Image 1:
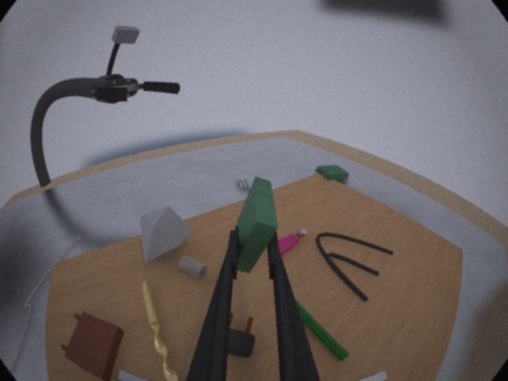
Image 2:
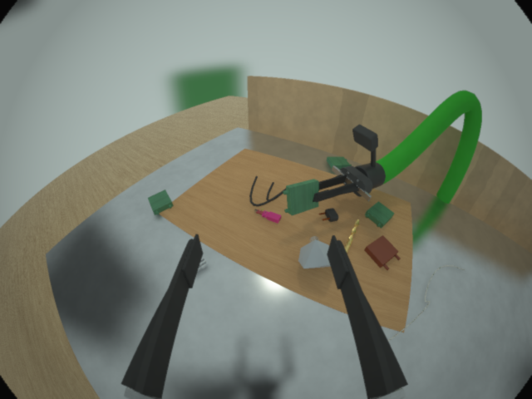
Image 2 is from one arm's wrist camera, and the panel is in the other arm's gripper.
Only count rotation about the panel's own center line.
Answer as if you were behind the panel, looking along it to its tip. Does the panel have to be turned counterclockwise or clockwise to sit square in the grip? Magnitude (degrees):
counterclockwise, 20°
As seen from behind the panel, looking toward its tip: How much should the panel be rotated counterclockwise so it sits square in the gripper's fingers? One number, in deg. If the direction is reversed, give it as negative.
20
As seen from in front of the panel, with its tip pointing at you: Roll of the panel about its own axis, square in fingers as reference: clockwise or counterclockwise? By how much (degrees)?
counterclockwise, 20°
